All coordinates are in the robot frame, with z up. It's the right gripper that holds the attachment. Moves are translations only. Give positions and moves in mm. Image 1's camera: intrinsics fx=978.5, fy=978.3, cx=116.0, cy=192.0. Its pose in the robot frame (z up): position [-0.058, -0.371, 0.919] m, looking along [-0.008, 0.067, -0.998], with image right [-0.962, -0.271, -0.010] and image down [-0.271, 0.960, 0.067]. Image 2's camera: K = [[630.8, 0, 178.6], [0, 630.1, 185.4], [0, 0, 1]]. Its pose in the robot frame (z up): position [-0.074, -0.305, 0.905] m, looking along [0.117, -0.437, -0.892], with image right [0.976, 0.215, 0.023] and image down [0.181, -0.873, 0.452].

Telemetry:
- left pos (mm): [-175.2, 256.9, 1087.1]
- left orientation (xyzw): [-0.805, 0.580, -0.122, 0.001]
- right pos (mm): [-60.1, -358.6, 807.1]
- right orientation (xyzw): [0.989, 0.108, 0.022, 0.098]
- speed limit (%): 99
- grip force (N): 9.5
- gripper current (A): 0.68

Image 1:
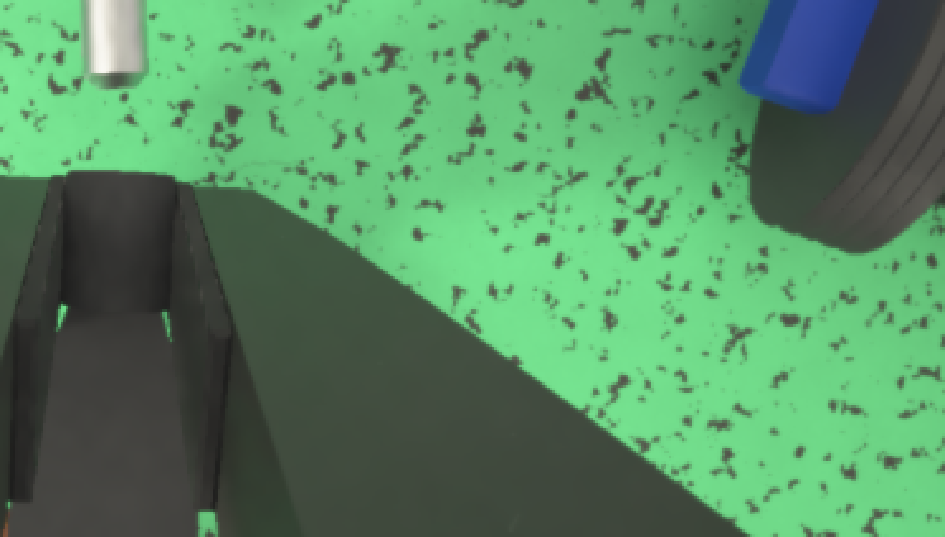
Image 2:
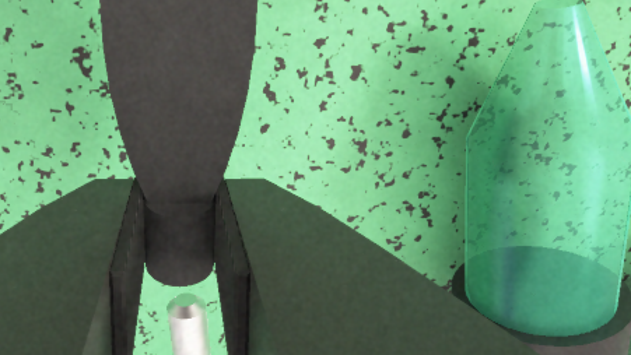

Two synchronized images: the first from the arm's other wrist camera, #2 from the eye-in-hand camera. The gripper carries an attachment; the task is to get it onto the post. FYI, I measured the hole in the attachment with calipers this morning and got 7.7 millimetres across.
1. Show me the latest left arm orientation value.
[-0.805, 0.580, -0.122, 0.001]

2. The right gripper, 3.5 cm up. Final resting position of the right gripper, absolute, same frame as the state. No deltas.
[-60.1, -358.6, 842.1]

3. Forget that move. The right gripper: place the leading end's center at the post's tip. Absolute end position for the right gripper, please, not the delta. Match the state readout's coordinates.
[-57.0, -367.5, 804.8]
